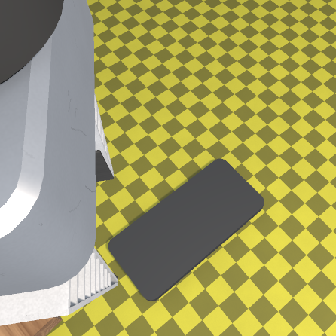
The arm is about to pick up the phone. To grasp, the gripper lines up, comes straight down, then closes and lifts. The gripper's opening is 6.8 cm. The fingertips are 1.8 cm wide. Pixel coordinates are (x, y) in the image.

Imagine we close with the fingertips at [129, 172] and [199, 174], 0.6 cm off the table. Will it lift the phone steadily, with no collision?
No.
